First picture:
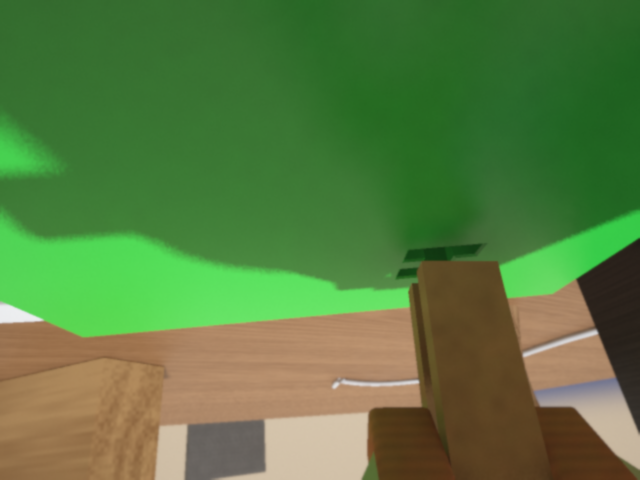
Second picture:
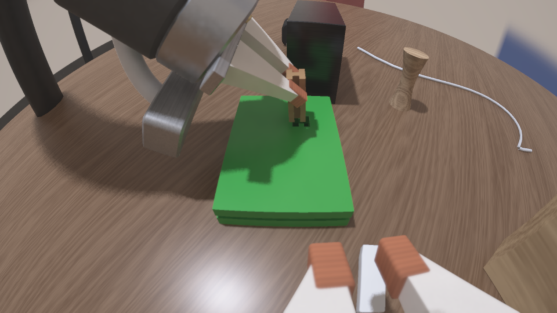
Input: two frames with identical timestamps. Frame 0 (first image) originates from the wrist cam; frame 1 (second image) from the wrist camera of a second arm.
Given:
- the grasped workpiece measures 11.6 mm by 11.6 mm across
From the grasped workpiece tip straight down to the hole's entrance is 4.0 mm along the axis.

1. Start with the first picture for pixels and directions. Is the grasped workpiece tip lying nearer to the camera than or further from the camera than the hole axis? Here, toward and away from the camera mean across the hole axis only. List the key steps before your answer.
The first picture: tip at (449, 277), hole at (437, 262)
The second picture: tip at (297, 116), hole at (301, 120)
Let g be the gap along the axis, d the offset away from the first picture's camera, and s the offset to the right in the first picture
s ≈ 1.3 mm
In the first picture it looks 2.7 mm out along the axis: 0.93 g + 0.36 d = 2.7
In the second picture it looks -3.1 mm across the axis (right is positive): 0.91 d - 0.42 s = -3.1
Solving: g = 4.0 mm, d = -2.8 mm
=> Nearer

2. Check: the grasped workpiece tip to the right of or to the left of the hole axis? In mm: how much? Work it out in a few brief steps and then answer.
Tip at (449, 277), hole at (437, 262)
Gap along the axis ≈ 4.0 mm
Pushed straight in, it lands at (443, 255)
Its miss has a component of 7.8 px to the right
Scale that way ≈ 6.0 px/mm
Offset = 7.8 / 6.0 = 1.3 mm
=> Right, 1.3 mm

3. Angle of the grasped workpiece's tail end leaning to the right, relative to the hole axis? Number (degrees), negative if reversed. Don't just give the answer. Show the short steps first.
Tip at (449, 277)
20 mm back along its center line: (472, 407)
If it were straight, that would be at (482, 408)
The difference has a component of 9.4 px to the left
At about 7.42 px/mm, that's 9.4 / 7.42 = 1.3 mm
Its tail end leans asin(1.3 / 20) = 4° that way, so its tip points to the right
=> -4

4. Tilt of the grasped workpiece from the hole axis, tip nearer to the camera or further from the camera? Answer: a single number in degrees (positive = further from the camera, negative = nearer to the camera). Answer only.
5
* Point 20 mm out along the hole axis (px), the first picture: (466, 381)
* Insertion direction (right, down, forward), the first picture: [-0.09, -0.89, 0.45]
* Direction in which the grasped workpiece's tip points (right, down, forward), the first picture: [0.00, -0.86, 0.51]
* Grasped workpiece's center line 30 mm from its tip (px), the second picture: (295, 82)
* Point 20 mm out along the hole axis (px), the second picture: (302, 98)
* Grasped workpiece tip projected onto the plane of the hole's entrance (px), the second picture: (296, 120)

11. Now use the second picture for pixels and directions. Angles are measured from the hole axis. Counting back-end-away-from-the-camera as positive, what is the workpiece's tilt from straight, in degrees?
-5 degrees
